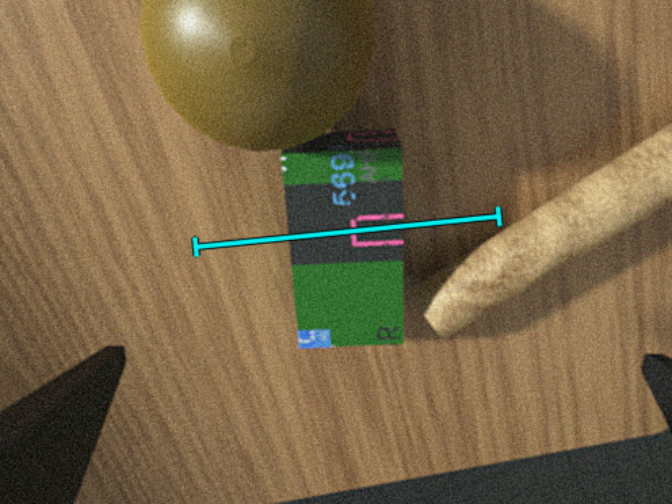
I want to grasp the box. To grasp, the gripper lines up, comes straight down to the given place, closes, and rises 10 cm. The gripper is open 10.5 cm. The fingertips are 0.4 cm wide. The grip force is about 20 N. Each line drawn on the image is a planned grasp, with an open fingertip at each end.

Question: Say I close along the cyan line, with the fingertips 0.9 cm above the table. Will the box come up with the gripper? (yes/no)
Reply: yes
